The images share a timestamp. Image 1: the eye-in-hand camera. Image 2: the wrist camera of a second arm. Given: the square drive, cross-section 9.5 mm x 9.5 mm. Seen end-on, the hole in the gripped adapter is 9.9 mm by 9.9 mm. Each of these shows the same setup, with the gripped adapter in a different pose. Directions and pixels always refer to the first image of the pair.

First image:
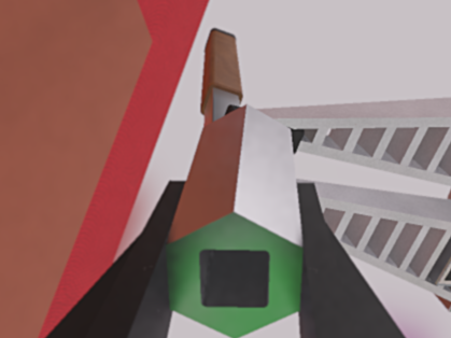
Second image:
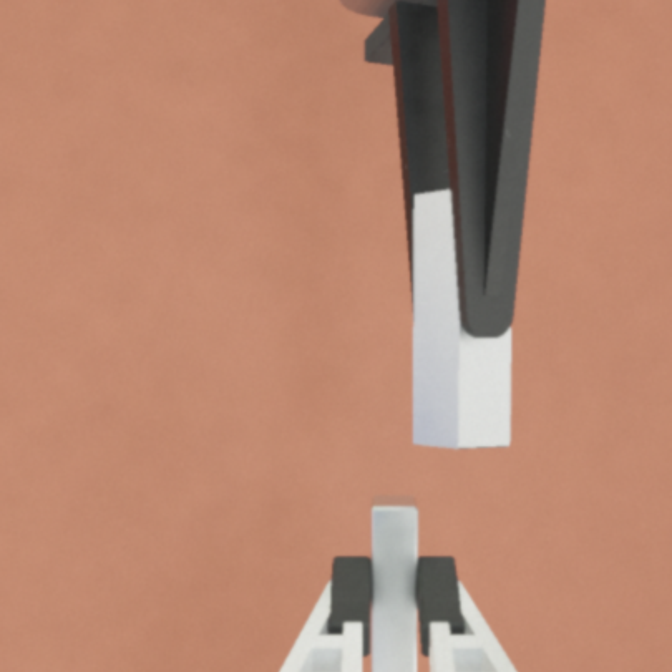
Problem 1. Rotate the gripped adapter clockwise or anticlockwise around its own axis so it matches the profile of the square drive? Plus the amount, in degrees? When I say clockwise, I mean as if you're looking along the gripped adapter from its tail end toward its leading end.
19° clockwise
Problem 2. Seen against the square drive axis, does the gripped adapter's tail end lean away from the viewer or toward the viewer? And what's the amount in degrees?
2° toward
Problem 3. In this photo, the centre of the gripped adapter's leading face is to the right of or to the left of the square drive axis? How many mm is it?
5.9 mm right
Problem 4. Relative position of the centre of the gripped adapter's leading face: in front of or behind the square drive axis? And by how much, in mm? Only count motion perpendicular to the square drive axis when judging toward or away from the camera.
12.6 mm in front
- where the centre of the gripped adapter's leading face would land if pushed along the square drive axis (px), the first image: (244, 130)
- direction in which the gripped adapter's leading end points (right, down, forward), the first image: [-0.01, -0.43, 0.90]
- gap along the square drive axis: 12.5 mm

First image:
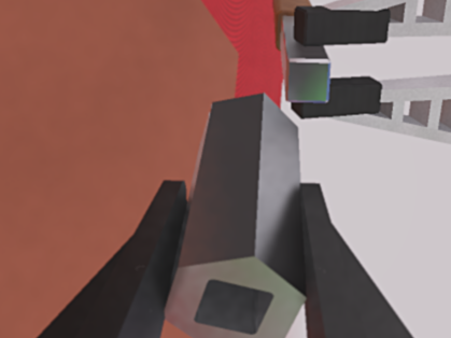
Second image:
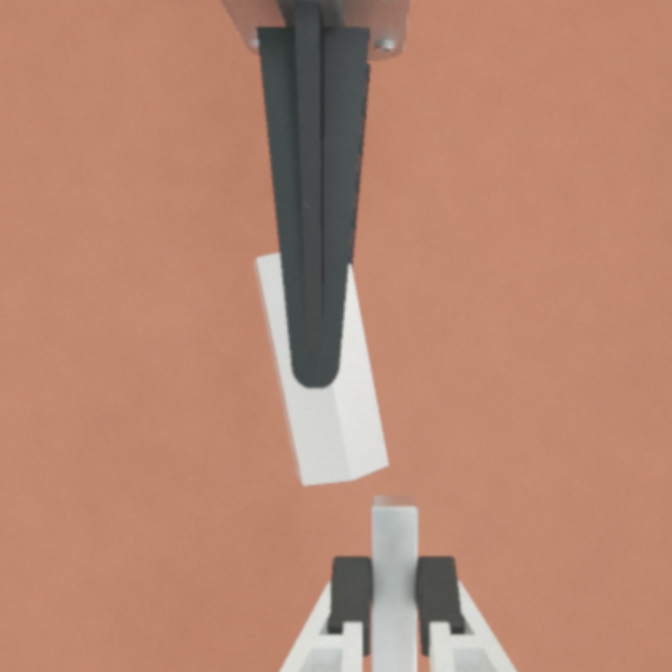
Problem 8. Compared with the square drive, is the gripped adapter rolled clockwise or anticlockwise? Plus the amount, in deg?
17° clockwise
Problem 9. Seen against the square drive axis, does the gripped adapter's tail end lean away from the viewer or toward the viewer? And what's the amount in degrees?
11° away
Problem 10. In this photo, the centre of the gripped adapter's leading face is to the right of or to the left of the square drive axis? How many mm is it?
13.3 mm left
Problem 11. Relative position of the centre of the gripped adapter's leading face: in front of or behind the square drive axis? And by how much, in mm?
10.3 mm behind
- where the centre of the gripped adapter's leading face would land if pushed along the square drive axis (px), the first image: (249, 130)
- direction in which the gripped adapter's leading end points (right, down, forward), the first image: [0.01, -0.59, 0.81]
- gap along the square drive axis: 3.0 mm

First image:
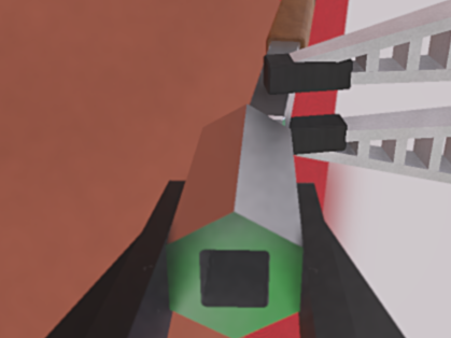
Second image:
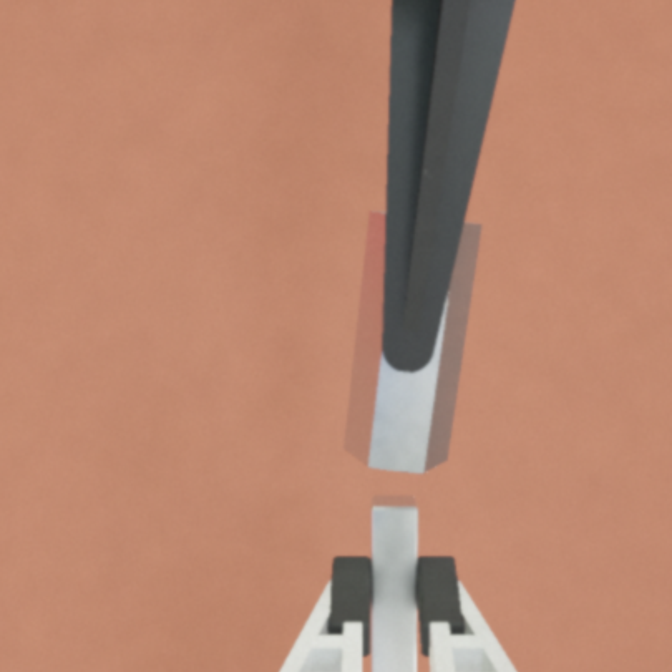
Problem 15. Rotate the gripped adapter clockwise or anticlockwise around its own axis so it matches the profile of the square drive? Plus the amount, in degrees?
1° anticlockwise
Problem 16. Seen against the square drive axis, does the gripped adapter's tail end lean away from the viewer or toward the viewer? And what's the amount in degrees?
8° toward
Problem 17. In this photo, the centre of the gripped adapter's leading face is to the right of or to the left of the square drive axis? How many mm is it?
2.9 mm left
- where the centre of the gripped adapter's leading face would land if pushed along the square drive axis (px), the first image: (252, 133)
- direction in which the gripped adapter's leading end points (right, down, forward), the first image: [-0.01, -0.43, 0.90]
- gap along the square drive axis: 8.9 mm
